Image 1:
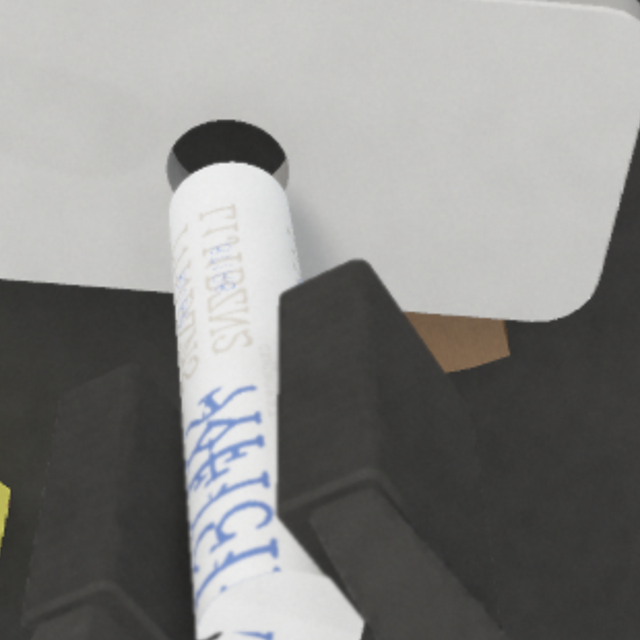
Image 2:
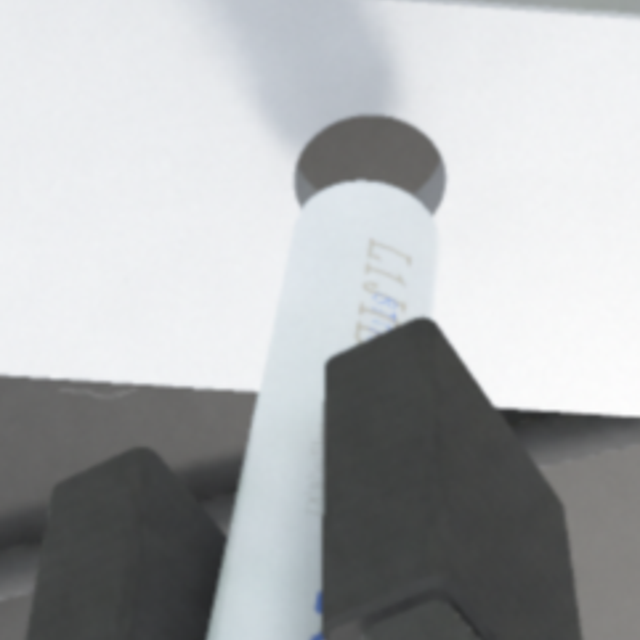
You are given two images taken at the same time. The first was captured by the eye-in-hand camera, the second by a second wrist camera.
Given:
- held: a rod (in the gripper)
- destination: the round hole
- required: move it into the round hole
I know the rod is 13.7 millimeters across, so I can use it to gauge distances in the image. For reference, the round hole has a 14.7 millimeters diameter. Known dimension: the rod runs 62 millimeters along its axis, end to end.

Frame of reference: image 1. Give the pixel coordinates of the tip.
(229, 213)

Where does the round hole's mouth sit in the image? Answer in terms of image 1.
(227, 171)

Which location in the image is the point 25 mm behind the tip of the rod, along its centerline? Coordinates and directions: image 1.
(245, 349)

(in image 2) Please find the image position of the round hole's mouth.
(370, 181)

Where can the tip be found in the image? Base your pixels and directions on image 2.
(366, 243)

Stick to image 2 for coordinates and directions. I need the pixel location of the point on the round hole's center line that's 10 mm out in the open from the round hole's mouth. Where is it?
(372, 238)

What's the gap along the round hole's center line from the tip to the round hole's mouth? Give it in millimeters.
9.6 mm

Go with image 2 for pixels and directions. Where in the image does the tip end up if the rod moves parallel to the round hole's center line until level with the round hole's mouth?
(364, 188)

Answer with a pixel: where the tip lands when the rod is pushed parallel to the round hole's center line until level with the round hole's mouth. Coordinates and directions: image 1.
(232, 165)

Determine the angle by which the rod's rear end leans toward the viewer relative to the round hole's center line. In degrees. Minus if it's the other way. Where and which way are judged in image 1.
3.2

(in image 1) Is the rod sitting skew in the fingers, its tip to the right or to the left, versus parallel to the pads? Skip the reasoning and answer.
left

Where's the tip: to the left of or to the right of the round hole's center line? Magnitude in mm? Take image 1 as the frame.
right, 0.5 mm

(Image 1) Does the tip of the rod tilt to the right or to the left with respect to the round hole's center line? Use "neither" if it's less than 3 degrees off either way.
left

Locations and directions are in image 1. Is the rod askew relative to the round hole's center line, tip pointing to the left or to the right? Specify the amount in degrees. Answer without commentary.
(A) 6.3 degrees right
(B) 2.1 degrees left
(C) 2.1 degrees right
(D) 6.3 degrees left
D

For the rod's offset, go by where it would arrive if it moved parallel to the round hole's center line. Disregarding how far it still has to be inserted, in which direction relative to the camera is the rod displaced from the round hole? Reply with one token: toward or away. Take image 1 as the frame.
toward

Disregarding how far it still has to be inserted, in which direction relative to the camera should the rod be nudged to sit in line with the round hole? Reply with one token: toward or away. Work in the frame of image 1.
away

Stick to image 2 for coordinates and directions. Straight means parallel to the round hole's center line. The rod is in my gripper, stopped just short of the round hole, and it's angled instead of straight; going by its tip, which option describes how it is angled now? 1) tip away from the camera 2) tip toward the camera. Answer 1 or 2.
2

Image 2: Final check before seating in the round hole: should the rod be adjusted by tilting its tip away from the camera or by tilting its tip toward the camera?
It should be adjusted by tilting its tip 2.3° away from the camera.
